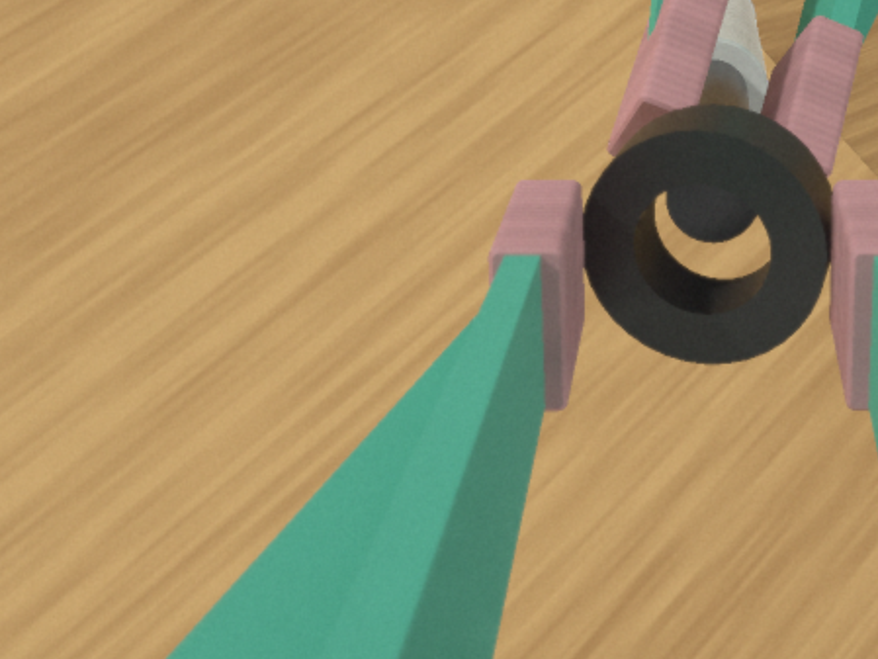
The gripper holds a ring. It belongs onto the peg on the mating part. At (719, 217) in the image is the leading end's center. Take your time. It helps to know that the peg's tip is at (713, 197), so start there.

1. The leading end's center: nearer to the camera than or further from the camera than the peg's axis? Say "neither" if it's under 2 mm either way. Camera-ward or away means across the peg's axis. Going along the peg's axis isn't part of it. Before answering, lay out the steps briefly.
Leading end at (719, 217), peg at (713, 197)
Gap along the axis ≈ 4.1 mm
Pushed straight on, it lands at (719, 208)
Its miss has a component of 10.9 px further from the camera
Scale that way ≈ 7.84 px/mm
Offset = 10.9 / 7.84 = 1.4 mm
Final answer: neither

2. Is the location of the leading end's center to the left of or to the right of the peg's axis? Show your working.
Leading end at (719, 217), peg at (713, 197)
Gap along the axis ≈ 4.1 mm
Pushed straight on, it lands at (719, 208)
Its miss has a component of 5.6 px to the right
Scale that way ≈ 8.14 px/mm
Offset = 5.6 / 8.14 = 0.7 mm
Final answer: right

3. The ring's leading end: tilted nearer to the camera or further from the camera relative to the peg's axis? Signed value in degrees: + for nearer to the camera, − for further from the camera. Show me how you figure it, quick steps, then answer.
Leading end at (719, 217)
10 mm back along its center line: (702, 248)
If it were straight, that would be at (719, 242)
The difference has a component of 7.0 px further from the camera
At about 8.4 px/mm, that's 7.0 / 8.4 = 0.8 mm
Its back end leans asin(0.8 / 10) = 5° that way, so its leading end points nearer to the camera
Final answer: 5

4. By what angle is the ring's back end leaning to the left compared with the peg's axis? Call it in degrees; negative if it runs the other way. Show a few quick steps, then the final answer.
Leading end at (719, 217)
10 mm back along its center line: (702, 248)
If it were straight, that would be at (719, 242)
The difference has a component of 17.6 px to the left
At about 8.78 px/mm, that's 17.6 / 8.78 = 2.0 mm
Its back end leans asin(2.0 / 10) = 12° that way, so its leading end points to the right
Final answer: 12

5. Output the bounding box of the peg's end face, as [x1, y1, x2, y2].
[665, 151, 760, 242]

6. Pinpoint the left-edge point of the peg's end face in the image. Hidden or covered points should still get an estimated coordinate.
(665, 198)
